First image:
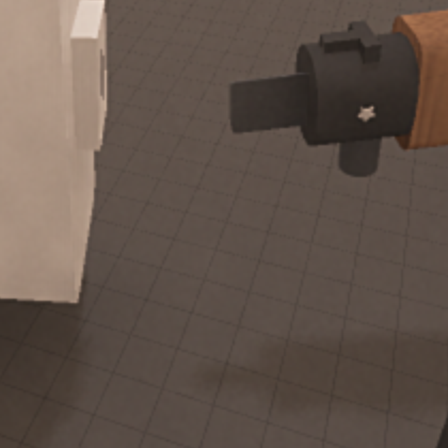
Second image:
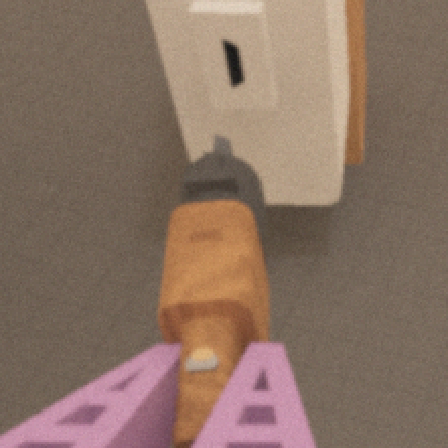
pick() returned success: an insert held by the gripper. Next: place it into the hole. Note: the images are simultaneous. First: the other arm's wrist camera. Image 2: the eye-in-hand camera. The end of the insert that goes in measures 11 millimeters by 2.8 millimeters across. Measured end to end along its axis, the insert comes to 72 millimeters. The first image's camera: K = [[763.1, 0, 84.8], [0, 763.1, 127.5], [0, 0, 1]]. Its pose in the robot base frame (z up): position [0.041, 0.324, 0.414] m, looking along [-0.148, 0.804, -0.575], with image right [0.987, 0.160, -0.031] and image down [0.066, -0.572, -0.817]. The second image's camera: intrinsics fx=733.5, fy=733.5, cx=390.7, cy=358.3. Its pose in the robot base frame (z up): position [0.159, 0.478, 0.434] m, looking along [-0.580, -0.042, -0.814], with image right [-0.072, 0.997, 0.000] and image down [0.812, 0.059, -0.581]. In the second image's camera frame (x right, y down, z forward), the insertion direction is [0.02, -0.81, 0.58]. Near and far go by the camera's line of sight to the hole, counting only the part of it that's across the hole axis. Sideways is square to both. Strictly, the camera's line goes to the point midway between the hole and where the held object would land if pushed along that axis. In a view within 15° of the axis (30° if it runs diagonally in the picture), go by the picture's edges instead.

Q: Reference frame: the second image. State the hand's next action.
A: Swing the insert's rear end 5 deg left and 8 deg farther from the camera, pivoting on its tip. Move the insert 2.8 mm left and 5.1 mm closer to the camera. Then guide it straight in.
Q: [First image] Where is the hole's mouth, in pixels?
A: [102, 75]
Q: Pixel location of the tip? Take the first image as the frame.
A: [230, 104]
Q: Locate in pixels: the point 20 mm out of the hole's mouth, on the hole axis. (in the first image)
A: [219, 78]
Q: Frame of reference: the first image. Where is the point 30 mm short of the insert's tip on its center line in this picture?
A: [404, 84]
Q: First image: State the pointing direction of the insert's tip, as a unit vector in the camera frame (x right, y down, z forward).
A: [-0.99, 0.12, 0.05]
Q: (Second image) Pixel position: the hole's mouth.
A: [234, 64]
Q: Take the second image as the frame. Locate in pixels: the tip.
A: [226, 157]
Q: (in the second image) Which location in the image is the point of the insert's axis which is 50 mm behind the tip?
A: [217, 345]
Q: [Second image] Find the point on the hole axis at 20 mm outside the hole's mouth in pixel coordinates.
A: [219, 124]
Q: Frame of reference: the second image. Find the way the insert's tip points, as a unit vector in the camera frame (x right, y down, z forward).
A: [-0.12, -0.75, 0.65]
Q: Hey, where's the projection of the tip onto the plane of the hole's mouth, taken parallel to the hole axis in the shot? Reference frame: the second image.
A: [242, 88]
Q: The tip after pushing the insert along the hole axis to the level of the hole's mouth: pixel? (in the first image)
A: [103, 100]
